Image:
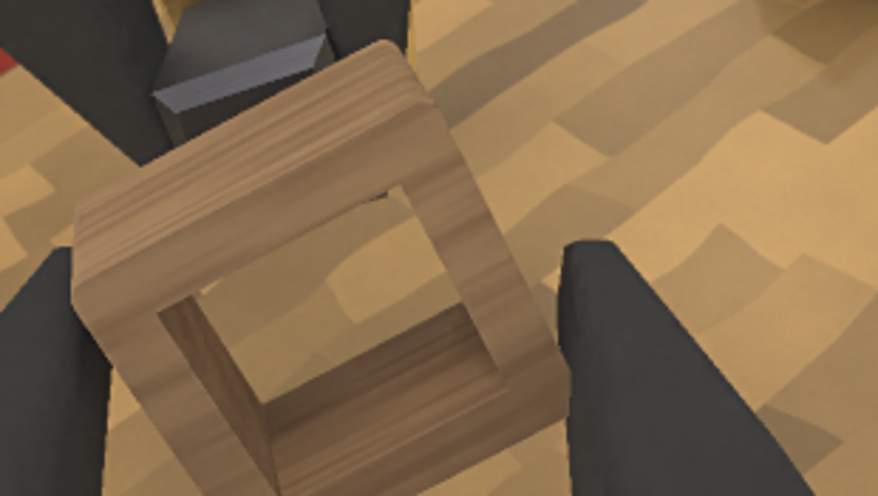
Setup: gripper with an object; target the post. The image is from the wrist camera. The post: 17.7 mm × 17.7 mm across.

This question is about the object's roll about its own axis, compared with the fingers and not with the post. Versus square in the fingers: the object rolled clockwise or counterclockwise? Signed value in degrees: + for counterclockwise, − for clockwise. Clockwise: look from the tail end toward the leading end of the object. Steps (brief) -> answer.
Across its leading end, its midline runs from (157, 344) to (467, 181)
Square in the fingers, that would run from (134, 278) to (482, 249)
So it's rolled about 26° counterclockwise
Final answer: +26

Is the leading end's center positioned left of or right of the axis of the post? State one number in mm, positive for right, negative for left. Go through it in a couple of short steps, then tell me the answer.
Leading end at (310, 264), post at (269, 153)
Gap along the axis ≈ 22.1 mm
Pushed straight on, it lands at (320, 151)
Its miss has a component of 50.5 px right
Scale that way ≈ 10.57 px/mm
Offset = 50.5 / 10.57 = 4.8 mm
Final answer: +4.8

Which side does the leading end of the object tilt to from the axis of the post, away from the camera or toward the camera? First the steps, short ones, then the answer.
Leading end at (310, 264)
10 mm back along its center line: (328, 321)
If it were straight, that would be at (305, 328)
The difference has a component of 8.8 px toward the camera
At about 11.44 px/mm, that's 8.8 / 11.44 = 0.8 mm
Its tail end leans asin(0.8 / 10) = 5° that way, so its leading end points away from the camera
Final answer: away

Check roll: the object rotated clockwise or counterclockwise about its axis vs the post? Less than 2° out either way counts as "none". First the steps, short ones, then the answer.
Across its leading end, its midline runs from (157, 344) to (467, 181)
Matched to the post, that would run from (148, 329) to (474, 198)
So it's rolled about 7° counterclockwise
Final answer: counterclockwise

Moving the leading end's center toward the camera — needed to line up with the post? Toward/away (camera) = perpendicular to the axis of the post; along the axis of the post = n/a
no

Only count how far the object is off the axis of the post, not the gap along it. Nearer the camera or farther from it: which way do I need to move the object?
Farther from it.

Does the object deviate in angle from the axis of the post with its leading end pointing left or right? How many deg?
left, 10°

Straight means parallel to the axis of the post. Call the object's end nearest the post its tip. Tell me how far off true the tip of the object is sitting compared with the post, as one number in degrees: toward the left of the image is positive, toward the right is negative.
10°

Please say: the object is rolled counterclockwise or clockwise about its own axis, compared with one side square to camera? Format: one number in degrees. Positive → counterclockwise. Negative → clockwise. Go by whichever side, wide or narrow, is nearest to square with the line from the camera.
+12
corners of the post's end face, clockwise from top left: (175, 113), (312, 67), (361, 193), (229, 235)
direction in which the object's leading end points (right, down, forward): [-0.18, -0.41, 0.90]
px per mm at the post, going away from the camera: 9.6
